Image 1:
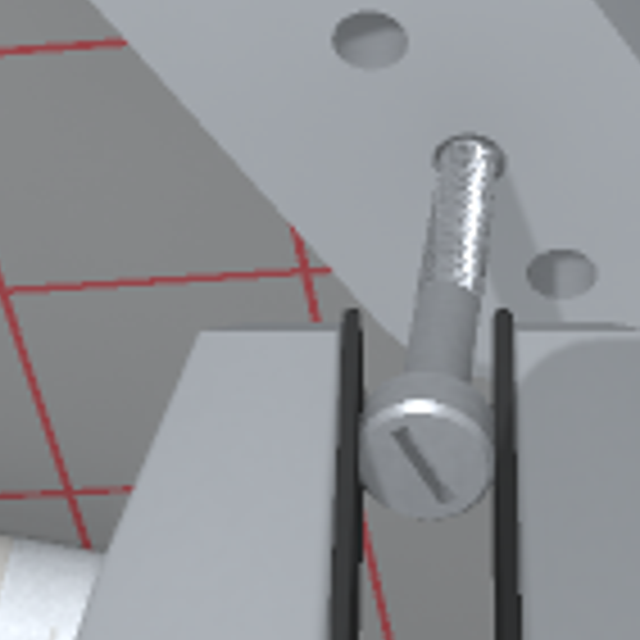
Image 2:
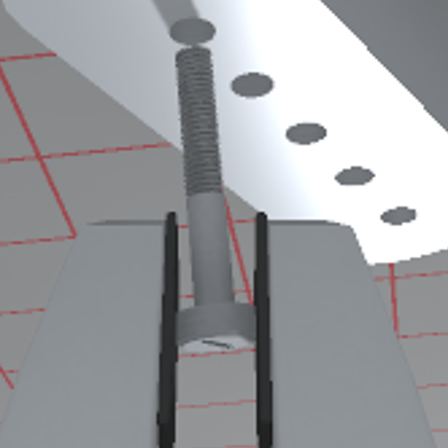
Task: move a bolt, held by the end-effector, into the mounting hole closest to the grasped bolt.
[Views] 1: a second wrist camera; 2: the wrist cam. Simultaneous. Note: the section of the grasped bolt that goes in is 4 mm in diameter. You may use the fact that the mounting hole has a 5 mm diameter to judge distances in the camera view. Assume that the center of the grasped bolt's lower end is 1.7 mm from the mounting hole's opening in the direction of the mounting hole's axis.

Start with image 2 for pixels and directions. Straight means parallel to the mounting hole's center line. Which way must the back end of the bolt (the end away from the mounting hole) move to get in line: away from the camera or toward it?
Toward it
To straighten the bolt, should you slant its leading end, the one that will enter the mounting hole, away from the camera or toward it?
away
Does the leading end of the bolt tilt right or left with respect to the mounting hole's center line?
left
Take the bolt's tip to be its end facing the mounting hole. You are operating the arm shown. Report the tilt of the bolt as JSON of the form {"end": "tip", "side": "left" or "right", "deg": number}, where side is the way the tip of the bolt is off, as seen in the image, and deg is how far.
{"end": "tip", "side": "left", "deg": 4}
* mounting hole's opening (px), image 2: (192, 31)
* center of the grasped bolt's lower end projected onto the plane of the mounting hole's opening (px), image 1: (469, 145)
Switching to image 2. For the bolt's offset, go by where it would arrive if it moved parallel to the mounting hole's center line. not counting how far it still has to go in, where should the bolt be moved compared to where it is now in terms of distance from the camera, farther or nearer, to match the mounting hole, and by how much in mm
nearer, 1 mm
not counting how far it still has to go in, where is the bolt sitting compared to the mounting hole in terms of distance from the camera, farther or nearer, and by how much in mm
farther, 1 mm
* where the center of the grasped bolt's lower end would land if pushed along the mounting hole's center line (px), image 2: (192, 40)
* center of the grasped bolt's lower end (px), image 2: (193, 52)
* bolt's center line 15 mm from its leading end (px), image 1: (448, 303)
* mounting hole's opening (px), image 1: (469, 161)
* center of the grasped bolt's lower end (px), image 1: (468, 163)
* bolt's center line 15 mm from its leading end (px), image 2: (205, 193)
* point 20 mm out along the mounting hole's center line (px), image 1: (461, 407)
